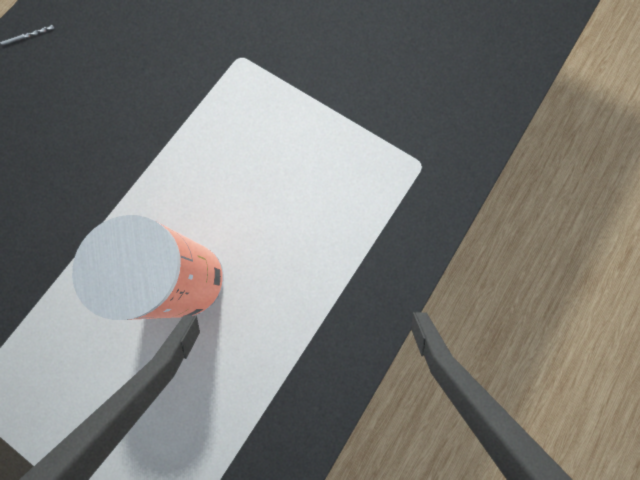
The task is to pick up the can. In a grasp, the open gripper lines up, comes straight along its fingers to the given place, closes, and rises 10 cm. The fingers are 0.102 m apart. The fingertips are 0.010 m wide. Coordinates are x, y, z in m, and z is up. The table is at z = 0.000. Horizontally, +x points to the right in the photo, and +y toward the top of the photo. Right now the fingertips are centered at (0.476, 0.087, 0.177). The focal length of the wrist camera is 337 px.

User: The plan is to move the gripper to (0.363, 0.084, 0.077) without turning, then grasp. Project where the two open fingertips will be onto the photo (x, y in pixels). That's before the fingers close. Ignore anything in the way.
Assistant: (101, 323) and (232, 321)

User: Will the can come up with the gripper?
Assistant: No

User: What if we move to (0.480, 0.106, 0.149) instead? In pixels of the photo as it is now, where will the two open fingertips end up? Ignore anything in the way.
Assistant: (225, 287) and (405, 284)

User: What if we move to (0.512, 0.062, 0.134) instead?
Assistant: (283, 364) and (457, 362)

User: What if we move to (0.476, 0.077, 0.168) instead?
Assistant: (203, 344) and (408, 341)

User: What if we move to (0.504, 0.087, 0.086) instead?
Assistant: (281, 318) and (419, 317)

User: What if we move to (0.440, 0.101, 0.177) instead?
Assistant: (127, 295) and (335, 292)

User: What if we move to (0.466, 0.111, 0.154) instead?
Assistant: (200, 278) and (382, 276)

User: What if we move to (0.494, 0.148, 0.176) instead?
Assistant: (241, 202) and (440, 198)
